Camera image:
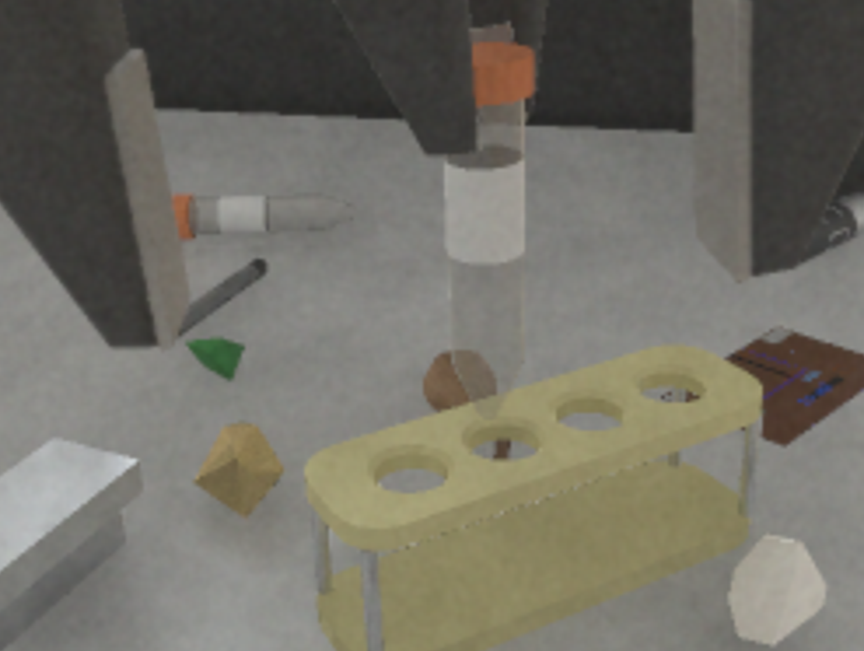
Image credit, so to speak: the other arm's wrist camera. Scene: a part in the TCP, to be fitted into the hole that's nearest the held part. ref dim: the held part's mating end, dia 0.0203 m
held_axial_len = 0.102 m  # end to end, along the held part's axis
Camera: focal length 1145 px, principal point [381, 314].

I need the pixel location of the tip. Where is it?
[488, 415]
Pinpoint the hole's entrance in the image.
[503, 437]
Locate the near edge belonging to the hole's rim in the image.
[504, 456]
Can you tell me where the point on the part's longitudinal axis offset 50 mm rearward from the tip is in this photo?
[485, 251]
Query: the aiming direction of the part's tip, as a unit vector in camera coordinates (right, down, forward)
[0.05, 0.90, 0.43]
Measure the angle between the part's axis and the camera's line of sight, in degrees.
60°
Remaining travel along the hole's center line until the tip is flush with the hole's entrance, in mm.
12.4 mm
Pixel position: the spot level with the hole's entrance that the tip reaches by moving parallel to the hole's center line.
[488, 452]
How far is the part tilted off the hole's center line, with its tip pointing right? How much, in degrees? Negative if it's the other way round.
0
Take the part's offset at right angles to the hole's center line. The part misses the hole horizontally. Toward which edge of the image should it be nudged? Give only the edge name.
right
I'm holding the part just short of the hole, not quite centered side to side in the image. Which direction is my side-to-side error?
Leftward.
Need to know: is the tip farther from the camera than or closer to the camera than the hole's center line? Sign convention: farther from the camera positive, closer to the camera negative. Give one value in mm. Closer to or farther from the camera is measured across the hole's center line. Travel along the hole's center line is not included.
-8.5
